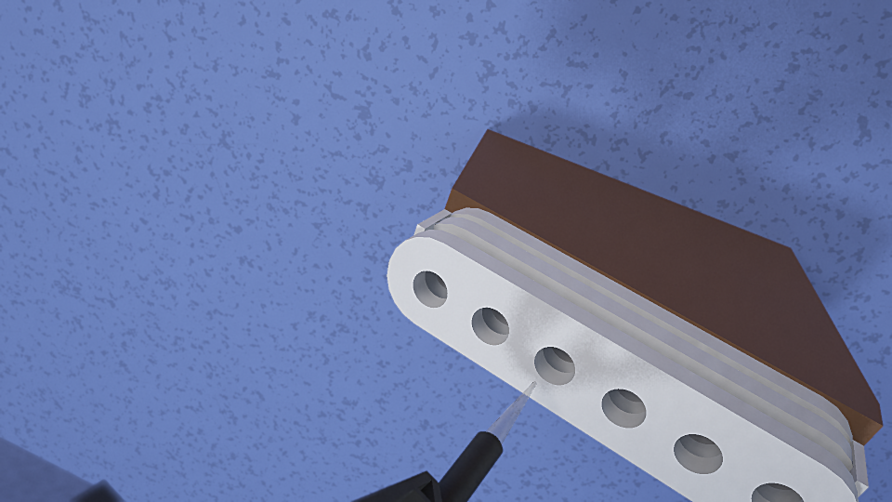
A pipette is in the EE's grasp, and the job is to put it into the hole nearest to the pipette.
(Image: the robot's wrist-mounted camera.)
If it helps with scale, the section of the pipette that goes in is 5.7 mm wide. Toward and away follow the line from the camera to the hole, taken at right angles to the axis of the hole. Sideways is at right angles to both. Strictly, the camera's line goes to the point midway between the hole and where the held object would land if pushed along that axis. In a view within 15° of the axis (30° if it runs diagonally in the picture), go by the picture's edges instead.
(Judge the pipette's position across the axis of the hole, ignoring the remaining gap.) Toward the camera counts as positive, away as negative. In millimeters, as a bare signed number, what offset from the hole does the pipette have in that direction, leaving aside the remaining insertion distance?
-5
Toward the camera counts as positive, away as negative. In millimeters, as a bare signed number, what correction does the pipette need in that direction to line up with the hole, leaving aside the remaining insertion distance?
5
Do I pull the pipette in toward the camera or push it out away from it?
Pull it in toward the camera, 5 mm.
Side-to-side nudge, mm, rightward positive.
2 mm
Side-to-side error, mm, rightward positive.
-2 mm
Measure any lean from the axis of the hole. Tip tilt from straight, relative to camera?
10.4° toward the camera.
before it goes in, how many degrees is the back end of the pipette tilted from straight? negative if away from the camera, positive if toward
-10.4°
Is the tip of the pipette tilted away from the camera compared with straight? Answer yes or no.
no
